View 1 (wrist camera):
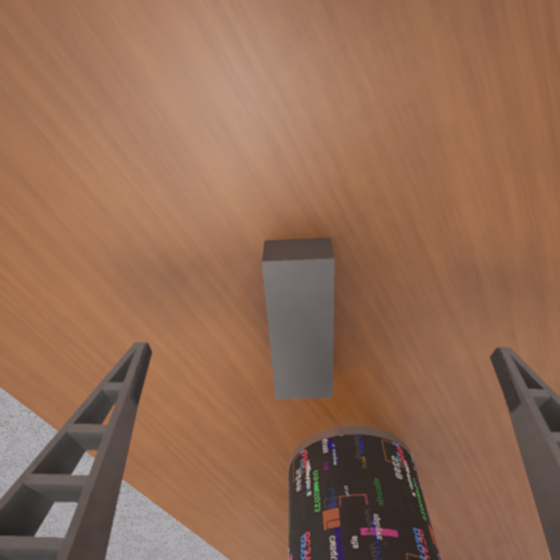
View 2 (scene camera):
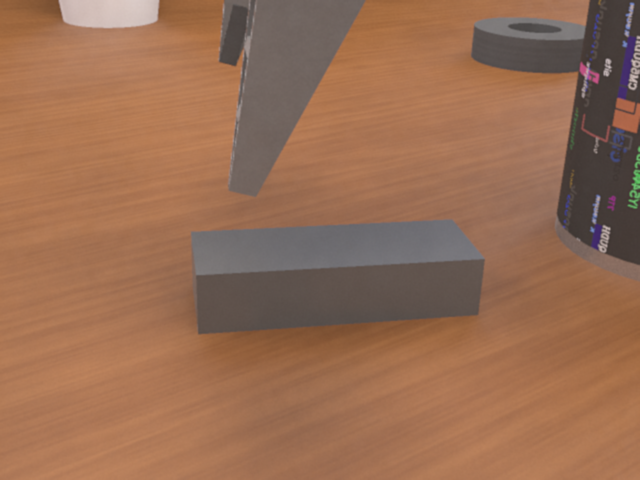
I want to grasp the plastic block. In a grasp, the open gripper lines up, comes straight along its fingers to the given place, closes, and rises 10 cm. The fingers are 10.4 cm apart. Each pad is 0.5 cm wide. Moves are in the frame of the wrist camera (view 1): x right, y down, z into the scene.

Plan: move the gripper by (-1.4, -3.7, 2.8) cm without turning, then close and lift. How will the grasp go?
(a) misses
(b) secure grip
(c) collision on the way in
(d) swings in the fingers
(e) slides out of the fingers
e

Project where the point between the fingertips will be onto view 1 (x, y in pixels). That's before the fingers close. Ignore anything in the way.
(274, 236)

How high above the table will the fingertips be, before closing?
0.9 cm

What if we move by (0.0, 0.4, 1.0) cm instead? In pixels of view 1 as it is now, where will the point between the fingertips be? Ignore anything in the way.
(317, 357)

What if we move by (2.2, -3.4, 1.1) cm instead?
(382, 242)
